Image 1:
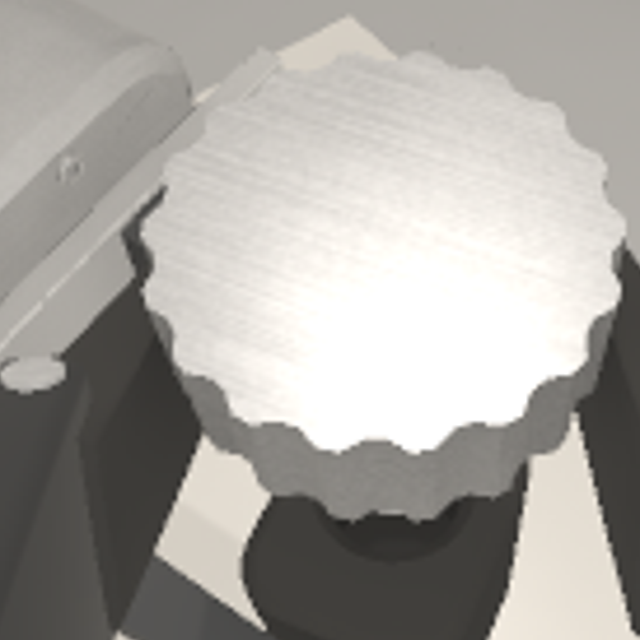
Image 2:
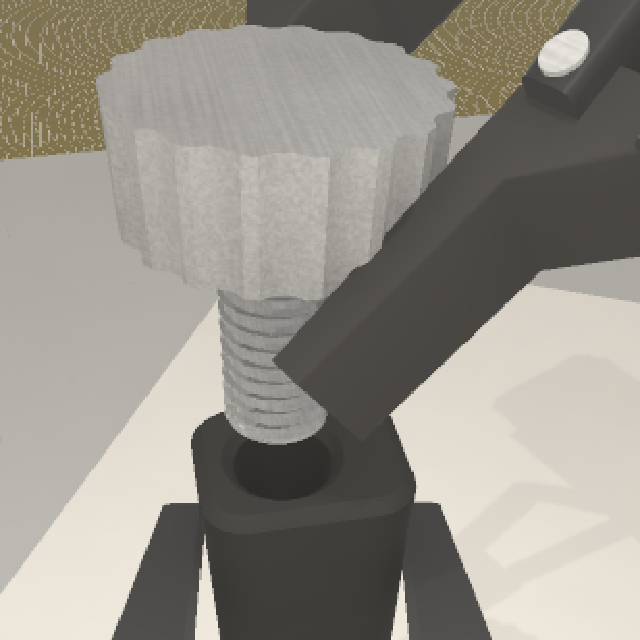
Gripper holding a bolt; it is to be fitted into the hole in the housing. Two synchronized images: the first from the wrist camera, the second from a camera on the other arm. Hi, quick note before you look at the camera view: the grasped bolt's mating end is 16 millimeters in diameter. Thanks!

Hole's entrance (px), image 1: (393, 486)
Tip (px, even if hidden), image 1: (398, 453)
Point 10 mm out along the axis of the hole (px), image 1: (390, 451)
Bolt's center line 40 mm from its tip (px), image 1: (384, 265)
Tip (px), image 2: (276, 412)
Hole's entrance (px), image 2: (282, 455)
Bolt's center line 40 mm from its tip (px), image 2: (278, 135)
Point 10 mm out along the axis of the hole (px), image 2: (281, 408)
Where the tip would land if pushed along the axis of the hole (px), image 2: (278, 453)
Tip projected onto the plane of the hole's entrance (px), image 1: (400, 483)
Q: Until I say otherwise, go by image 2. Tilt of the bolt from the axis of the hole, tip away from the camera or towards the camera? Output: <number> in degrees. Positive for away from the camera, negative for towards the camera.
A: -1
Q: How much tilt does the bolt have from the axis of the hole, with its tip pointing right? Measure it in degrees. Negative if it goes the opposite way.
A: -2
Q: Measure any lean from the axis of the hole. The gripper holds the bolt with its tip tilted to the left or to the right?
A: The tip is tilted to the left.
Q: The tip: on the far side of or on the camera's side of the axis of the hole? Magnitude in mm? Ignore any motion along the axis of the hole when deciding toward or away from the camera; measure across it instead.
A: Far side, 1 mm
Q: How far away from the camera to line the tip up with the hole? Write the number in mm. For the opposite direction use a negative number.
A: -1
